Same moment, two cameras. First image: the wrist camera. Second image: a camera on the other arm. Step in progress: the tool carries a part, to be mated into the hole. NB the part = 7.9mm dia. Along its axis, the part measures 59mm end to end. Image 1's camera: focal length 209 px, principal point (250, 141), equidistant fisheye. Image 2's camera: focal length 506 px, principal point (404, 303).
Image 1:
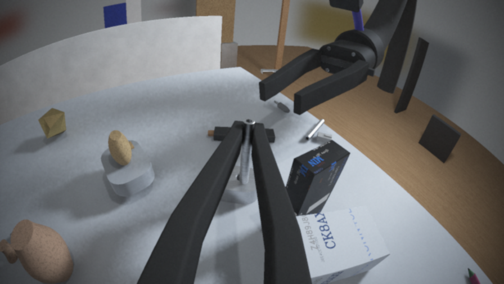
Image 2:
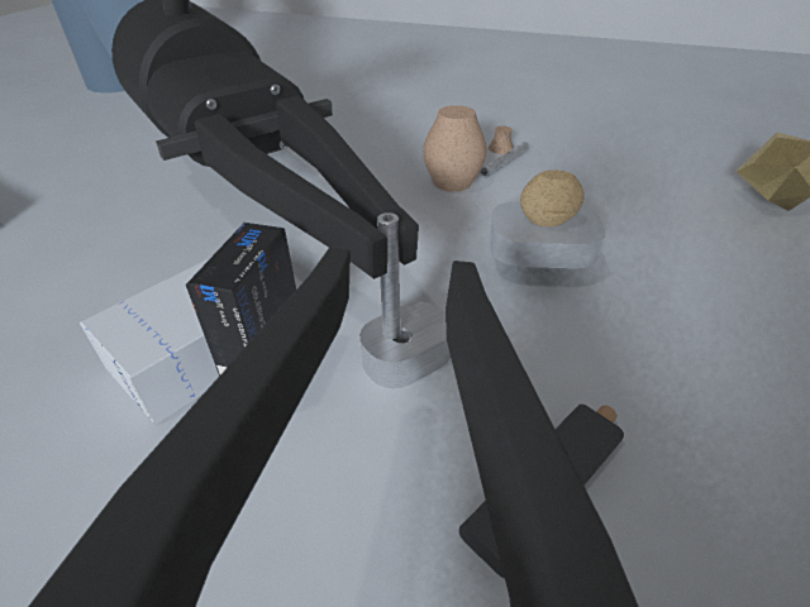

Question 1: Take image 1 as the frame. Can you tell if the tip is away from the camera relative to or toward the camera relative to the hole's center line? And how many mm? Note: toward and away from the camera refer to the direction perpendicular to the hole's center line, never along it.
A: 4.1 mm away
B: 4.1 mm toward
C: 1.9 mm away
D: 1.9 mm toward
B
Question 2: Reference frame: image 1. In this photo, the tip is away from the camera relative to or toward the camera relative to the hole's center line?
Toward
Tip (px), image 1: (243, 180)
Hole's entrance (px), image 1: (241, 177)
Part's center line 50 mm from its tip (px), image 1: (248, 132)
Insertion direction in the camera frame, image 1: [-0.08, 0.80, 0.60]
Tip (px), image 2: (391, 333)
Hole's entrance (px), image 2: (401, 335)
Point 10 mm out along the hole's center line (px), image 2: (401, 319)
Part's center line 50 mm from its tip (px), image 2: (388, 238)
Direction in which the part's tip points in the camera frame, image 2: [0.01, 0.76, 0.65]
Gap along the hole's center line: 0.1 mm
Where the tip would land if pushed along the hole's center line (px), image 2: (391, 333)
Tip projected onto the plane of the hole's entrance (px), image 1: (243, 180)
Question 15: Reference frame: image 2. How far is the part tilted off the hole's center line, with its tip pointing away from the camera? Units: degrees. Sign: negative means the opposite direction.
0
